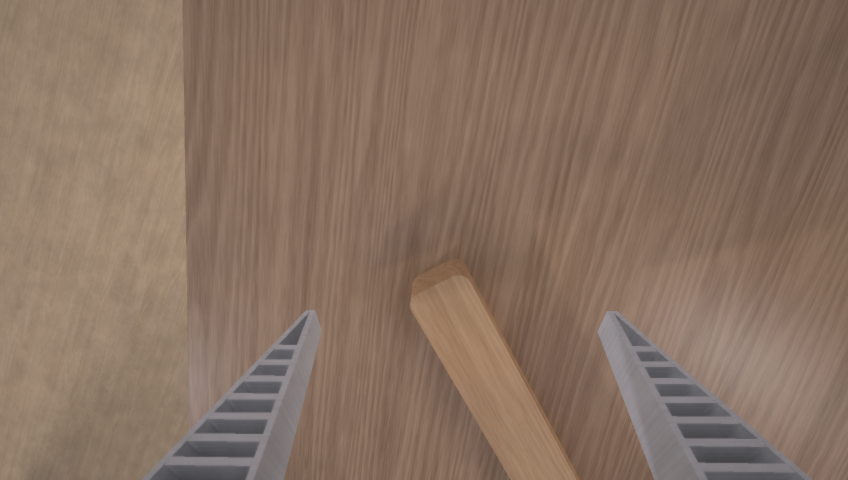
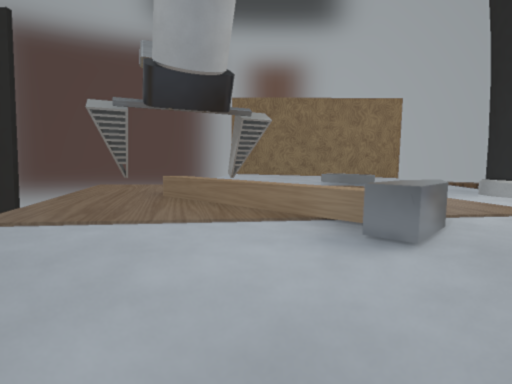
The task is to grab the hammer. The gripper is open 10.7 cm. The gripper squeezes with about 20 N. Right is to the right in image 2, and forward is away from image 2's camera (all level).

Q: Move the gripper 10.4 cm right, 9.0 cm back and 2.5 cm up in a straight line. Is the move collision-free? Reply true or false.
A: true
